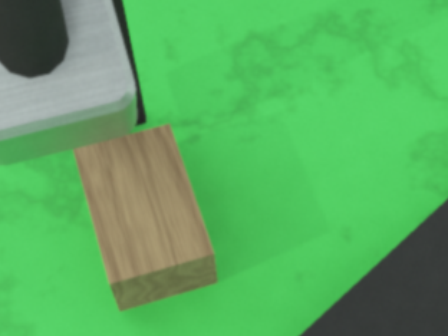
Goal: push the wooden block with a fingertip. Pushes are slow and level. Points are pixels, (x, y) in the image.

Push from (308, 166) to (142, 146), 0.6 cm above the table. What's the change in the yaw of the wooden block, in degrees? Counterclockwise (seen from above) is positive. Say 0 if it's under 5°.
32
